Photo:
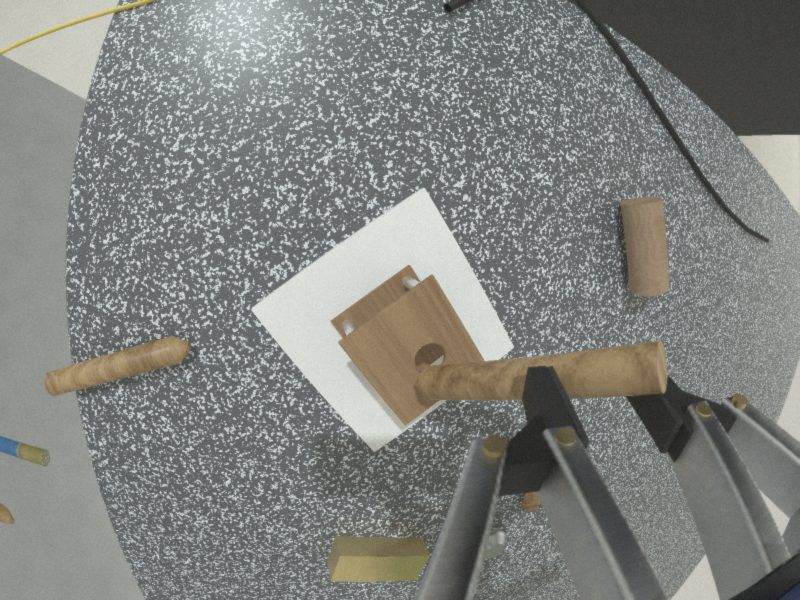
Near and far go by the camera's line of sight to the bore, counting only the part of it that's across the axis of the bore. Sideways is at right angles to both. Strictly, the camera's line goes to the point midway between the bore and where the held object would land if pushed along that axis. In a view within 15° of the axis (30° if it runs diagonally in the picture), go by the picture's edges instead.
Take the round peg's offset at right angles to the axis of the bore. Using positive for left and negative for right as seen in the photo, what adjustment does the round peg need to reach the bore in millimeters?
-10 mm

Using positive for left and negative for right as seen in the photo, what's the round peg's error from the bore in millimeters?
+10 mm

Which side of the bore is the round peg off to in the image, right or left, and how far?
Left, 10 mm

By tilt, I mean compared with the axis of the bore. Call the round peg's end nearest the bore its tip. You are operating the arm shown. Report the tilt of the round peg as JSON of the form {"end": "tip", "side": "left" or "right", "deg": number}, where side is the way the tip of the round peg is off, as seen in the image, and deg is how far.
{"end": "tip", "side": "left", "deg": 32.2}

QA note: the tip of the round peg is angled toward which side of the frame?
Left

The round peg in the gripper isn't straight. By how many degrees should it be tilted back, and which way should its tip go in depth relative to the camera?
1.7°, tip toward the camera

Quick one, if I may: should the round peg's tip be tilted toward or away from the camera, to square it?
Toward

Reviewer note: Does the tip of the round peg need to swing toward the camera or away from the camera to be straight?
The tip needs to swing 1.7° toward the camera.
